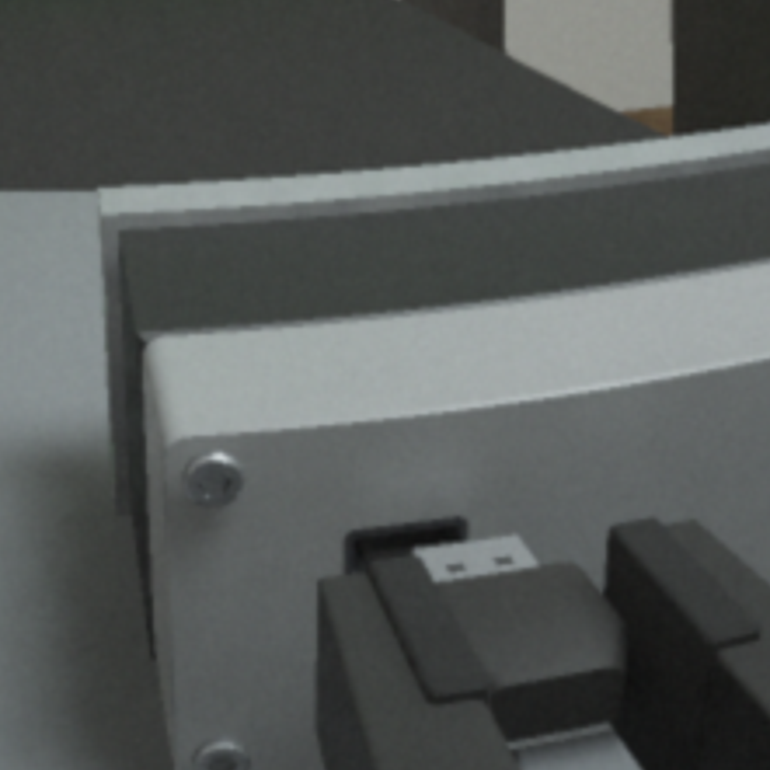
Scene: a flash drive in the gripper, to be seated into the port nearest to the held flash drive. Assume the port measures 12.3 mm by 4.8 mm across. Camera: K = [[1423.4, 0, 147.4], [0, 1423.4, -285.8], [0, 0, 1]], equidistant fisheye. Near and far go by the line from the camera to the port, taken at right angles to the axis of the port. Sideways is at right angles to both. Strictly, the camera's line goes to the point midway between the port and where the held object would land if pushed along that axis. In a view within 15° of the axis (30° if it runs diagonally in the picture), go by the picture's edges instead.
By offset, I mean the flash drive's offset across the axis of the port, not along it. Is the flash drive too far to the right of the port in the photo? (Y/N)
Y
